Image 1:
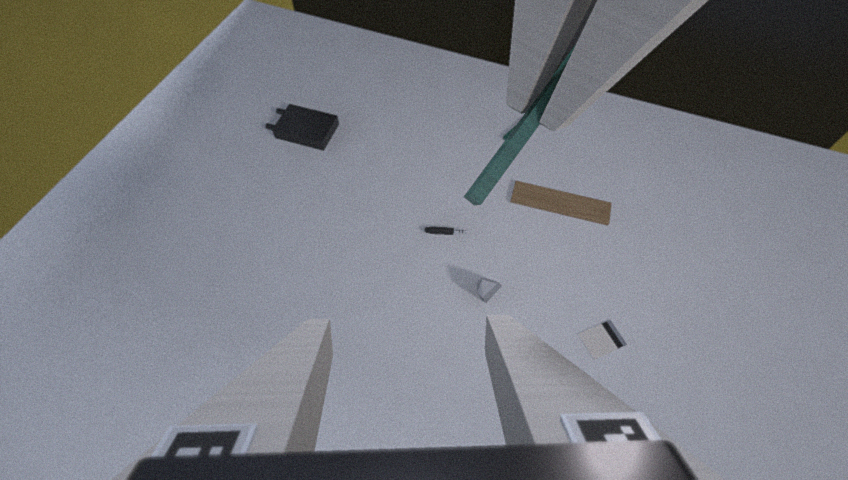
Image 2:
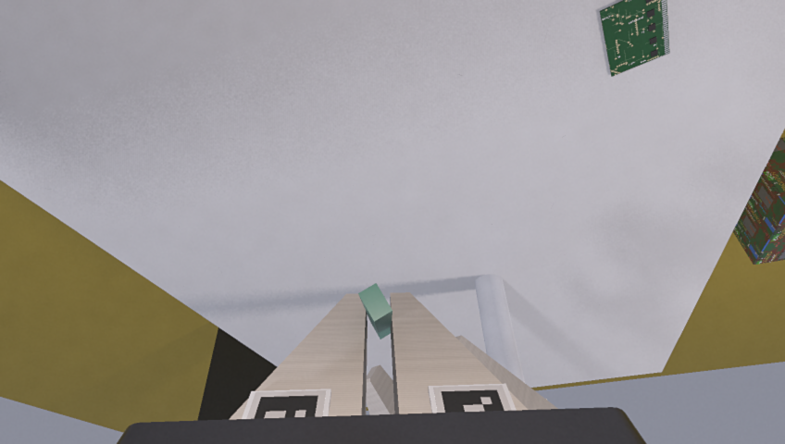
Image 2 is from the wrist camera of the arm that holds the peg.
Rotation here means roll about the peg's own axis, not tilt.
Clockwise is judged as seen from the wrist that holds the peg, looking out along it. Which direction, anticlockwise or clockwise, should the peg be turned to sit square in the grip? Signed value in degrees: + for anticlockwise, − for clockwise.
-29

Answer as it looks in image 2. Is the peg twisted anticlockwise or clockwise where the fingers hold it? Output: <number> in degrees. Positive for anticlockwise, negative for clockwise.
29

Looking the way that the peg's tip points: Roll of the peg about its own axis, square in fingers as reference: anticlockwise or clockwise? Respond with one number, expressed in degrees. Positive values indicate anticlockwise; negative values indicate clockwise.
29

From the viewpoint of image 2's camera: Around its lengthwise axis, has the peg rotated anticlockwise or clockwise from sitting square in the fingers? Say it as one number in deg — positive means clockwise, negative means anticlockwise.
-29
